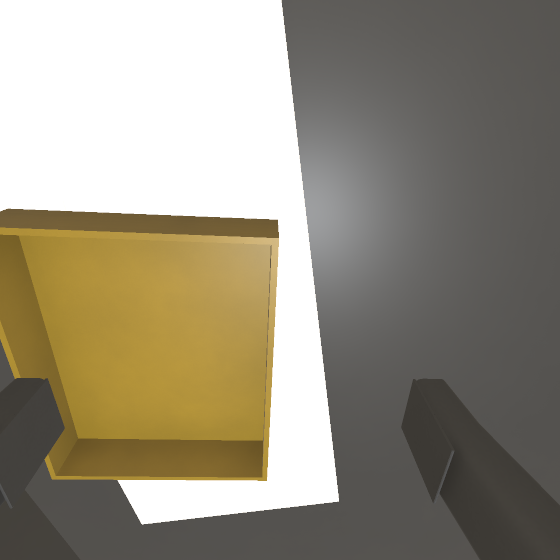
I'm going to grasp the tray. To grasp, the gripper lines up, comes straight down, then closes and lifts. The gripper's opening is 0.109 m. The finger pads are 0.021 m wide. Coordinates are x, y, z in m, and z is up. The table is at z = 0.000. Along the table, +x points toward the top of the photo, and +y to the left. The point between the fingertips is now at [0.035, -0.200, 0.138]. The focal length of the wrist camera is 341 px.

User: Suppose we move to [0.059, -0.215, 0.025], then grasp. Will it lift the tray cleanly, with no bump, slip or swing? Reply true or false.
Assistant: false
